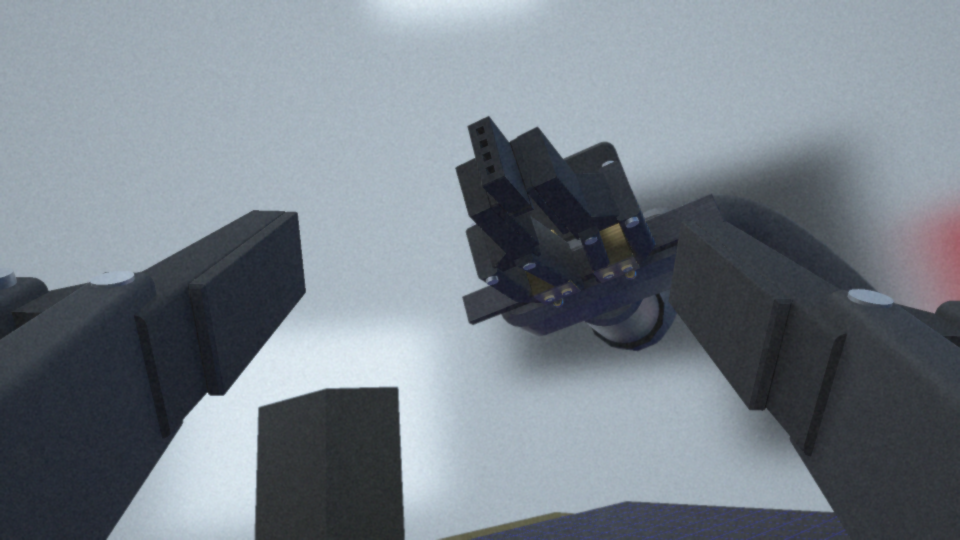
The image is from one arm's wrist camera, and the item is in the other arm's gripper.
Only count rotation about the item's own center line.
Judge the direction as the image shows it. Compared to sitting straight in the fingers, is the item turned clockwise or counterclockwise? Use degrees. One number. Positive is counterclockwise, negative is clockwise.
-3
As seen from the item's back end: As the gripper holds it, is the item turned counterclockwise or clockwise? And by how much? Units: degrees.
3° counterclockwise
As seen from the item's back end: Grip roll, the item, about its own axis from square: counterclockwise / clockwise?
counterclockwise
